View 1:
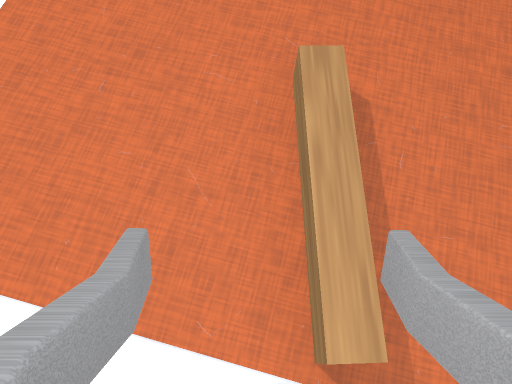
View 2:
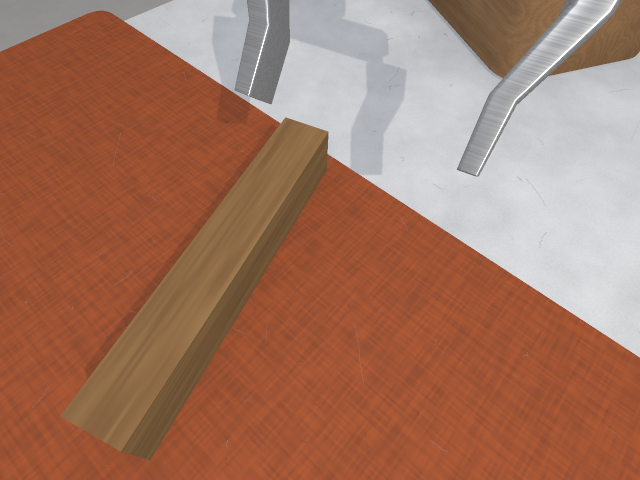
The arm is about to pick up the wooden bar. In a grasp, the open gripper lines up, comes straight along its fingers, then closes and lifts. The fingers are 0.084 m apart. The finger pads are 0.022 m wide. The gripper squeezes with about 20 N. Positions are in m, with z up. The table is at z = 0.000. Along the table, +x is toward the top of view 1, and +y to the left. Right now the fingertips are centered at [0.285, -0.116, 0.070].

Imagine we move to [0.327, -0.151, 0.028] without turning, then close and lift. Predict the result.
It's held firmly, and lifts cleanly.

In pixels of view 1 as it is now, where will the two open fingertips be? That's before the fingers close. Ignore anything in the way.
[248, 191] and [416, 193]
